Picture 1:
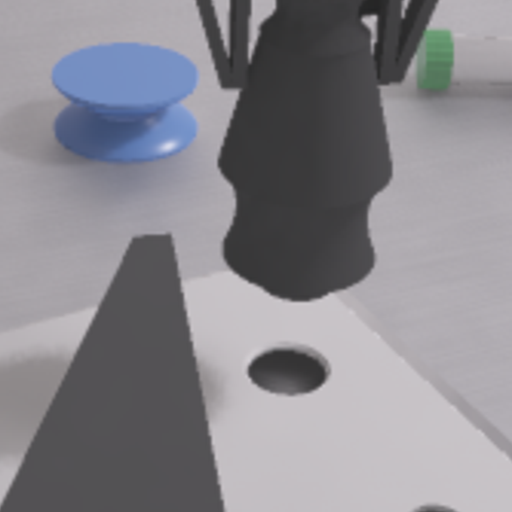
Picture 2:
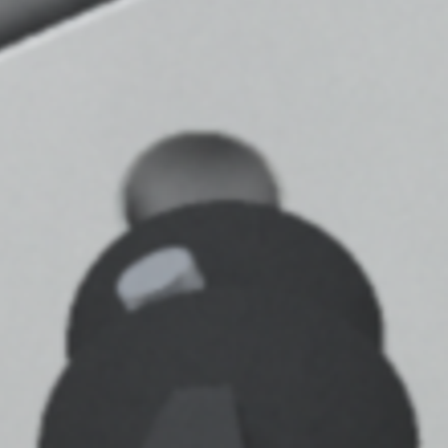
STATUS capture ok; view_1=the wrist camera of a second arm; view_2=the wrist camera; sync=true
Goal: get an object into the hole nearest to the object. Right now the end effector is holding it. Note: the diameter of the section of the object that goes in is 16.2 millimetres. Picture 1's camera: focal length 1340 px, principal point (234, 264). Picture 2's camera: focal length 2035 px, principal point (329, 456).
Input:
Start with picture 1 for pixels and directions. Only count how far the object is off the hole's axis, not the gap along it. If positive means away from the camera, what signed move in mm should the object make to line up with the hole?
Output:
+2.0 mm
